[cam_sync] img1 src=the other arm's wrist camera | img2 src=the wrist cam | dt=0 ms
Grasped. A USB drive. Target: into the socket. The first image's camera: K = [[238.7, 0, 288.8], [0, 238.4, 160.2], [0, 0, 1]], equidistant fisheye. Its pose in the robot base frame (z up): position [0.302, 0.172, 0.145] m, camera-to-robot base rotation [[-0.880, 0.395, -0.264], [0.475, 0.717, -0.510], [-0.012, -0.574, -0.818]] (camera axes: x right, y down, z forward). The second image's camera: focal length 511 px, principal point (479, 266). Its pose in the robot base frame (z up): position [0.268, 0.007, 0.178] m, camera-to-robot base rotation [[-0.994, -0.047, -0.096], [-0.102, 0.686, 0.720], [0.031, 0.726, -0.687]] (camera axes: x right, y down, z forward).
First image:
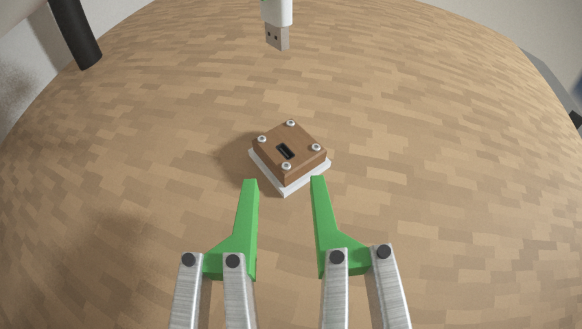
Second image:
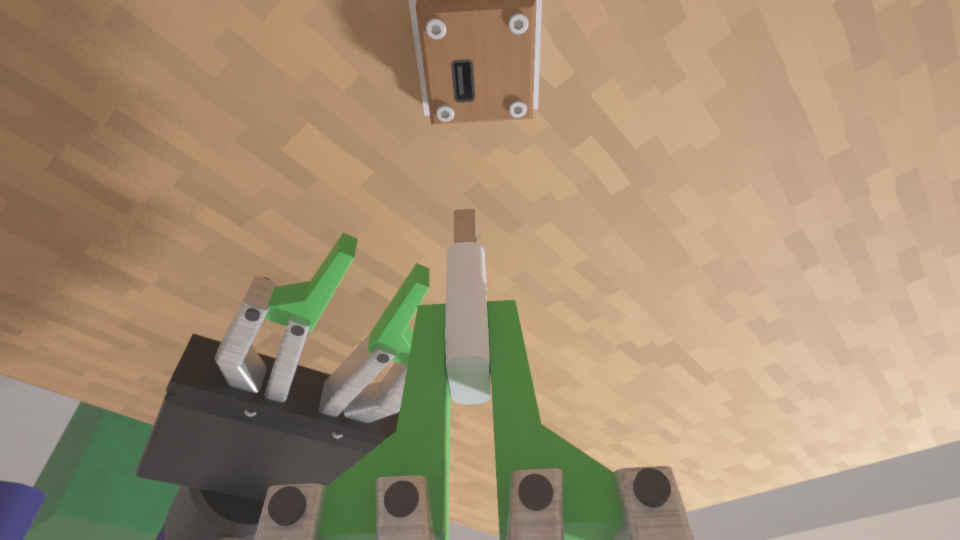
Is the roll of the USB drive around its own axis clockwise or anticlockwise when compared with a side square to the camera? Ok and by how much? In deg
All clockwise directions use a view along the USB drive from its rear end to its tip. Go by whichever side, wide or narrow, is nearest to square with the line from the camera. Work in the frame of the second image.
3 degrees anticlockwise

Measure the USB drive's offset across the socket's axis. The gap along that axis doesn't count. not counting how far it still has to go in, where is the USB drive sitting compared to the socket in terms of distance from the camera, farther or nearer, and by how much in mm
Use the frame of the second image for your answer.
nearer, 3.2 mm

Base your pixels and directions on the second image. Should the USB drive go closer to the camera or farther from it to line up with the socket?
Farther
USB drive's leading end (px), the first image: (277, 45)
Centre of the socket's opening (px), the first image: (285, 151)
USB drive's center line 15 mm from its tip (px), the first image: (275, 15)
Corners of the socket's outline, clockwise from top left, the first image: (276, 147), (282, 143), (294, 155), (287, 159)
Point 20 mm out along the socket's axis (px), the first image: (284, 130)
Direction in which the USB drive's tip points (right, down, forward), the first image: [0.01, 0.57, 0.82]
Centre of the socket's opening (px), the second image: (463, 81)
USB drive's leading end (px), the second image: (466, 229)
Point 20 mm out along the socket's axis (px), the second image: (463, 113)
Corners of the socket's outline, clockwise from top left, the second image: (453, 62), (470, 61), (472, 99), (456, 100)
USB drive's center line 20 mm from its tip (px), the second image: (467, 299)
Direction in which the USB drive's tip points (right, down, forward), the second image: [-0.03, -0.73, 0.69]
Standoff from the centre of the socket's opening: 74.5 mm
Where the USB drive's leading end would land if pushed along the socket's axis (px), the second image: (463, 72)
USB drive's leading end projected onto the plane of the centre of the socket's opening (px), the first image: (282, 148)
